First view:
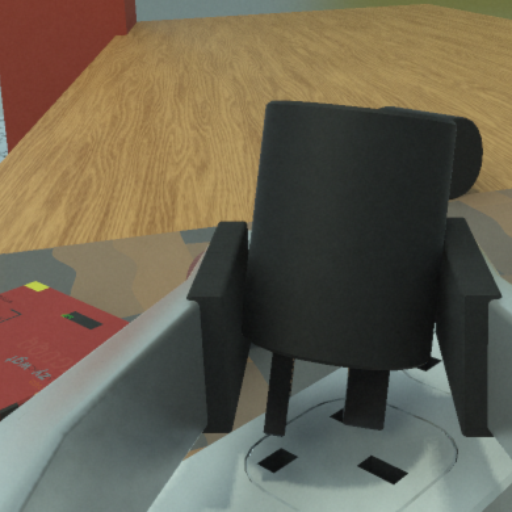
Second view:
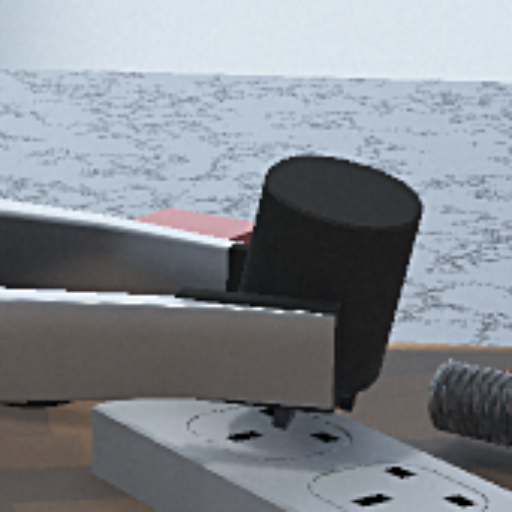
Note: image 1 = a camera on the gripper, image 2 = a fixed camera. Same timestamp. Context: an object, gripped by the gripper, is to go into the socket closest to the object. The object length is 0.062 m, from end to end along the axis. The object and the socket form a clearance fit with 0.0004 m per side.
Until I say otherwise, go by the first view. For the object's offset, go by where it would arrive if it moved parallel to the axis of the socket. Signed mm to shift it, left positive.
-4.9 mm
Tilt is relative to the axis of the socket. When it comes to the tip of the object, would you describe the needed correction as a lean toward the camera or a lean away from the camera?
Away
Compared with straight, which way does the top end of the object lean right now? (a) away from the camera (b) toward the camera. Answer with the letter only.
a
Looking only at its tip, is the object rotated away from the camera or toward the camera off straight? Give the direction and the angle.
Toward the camera, 13°
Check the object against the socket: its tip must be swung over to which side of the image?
Right
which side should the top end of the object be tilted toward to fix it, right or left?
left
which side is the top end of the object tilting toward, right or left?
right
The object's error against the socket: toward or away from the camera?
Away
